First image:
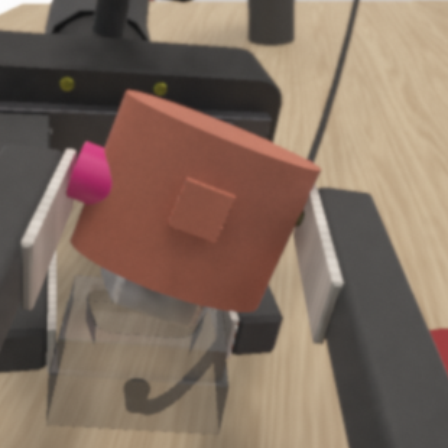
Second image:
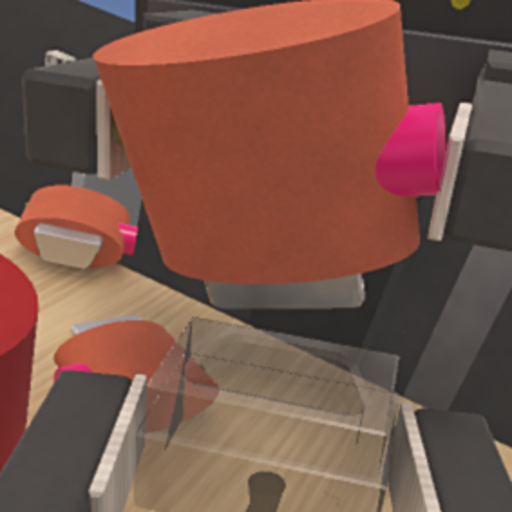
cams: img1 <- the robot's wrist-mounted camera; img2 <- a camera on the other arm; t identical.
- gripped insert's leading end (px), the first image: (153, 303)
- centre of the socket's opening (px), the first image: (147, 310)
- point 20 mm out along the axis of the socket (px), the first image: (156, 236)
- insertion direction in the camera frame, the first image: [-0.15, 0.90, 0.41]
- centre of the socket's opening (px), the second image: (279, 368)
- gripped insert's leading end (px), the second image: (293, 287)
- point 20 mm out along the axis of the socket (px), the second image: (293, 251)
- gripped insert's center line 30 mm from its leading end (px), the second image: (253, 104)
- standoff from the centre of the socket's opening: 9.6 mm
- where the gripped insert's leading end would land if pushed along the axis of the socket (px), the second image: (287, 338)
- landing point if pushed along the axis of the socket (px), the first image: (148, 339)
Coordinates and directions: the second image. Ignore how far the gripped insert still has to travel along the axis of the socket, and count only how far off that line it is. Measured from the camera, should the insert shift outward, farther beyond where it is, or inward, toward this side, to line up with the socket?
Inward
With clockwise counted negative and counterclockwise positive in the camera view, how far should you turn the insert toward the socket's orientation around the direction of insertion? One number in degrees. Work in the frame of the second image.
+3°
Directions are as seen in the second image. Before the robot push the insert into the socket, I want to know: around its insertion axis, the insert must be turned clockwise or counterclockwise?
Counterclockwise
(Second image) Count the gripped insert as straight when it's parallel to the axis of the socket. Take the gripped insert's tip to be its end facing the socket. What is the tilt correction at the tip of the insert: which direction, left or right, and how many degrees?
Left, 16°
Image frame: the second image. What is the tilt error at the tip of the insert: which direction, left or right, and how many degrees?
Right, 16°
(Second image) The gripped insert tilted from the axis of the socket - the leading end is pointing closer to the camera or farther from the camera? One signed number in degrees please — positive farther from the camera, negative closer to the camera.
8
